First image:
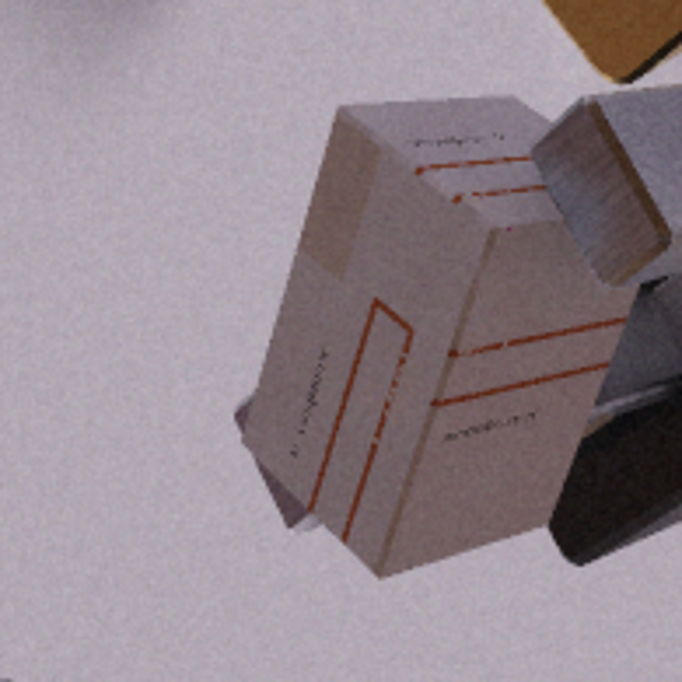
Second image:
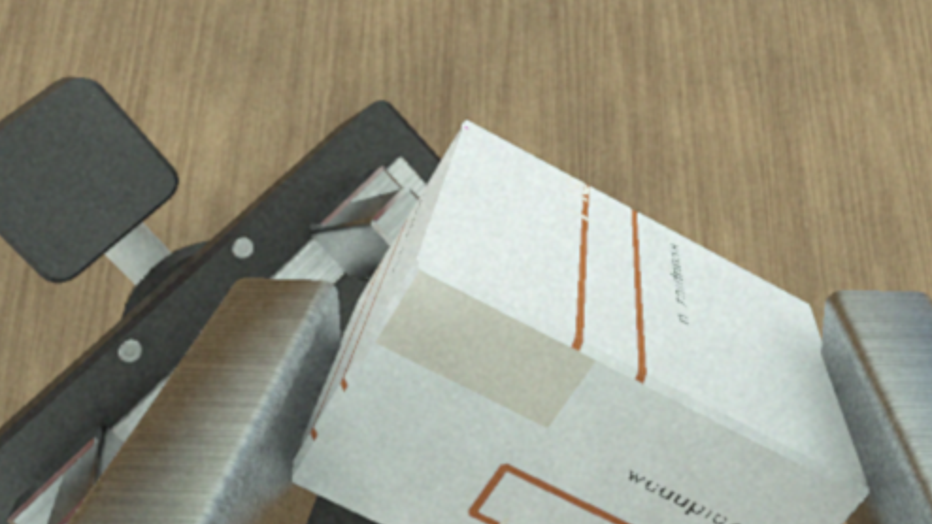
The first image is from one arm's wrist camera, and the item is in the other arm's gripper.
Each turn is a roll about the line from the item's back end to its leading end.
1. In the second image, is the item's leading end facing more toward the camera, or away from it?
away
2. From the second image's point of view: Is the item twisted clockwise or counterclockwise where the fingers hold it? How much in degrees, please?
30 deg clockwise
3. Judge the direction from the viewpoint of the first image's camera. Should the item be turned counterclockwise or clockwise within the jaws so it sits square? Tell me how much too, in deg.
30 deg clockwise
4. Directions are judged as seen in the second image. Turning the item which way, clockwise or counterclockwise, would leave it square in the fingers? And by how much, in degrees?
30 deg counterclockwise
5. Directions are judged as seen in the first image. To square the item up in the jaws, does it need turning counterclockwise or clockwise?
clockwise
